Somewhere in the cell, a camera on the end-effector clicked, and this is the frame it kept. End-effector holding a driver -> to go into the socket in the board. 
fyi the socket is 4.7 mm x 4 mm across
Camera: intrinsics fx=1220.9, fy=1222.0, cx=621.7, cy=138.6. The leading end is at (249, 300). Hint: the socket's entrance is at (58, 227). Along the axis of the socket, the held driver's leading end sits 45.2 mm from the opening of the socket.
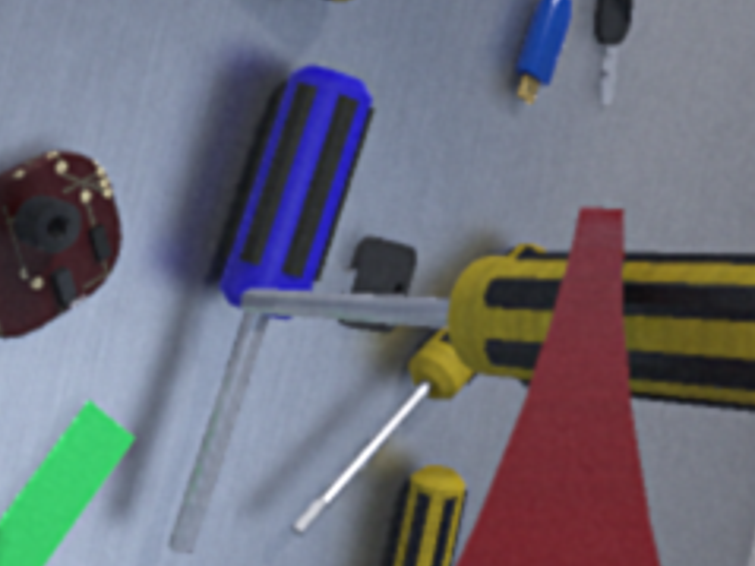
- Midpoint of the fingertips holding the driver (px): (603, 320)
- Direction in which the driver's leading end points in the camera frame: [-0.77, 0.05, 0.64]
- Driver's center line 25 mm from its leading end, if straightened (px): (367, 340)
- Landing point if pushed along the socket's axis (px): (65, 239)
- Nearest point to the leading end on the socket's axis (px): (243, 288)
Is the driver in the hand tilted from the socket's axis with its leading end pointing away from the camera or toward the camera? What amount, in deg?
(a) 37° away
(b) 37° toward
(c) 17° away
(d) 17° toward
c
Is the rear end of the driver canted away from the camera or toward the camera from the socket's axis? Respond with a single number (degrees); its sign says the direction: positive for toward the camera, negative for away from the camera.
17
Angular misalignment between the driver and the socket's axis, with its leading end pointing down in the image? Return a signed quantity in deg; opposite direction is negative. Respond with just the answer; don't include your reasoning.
8
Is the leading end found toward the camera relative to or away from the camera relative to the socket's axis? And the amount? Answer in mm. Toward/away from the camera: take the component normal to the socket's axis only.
2.5 mm away
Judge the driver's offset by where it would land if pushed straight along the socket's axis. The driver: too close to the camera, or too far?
Too far
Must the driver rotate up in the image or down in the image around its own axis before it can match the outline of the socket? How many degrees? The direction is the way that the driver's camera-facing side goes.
Unclear from this view: somewhere between 11° up and 30° down. I'd look again from closer, or from another side.
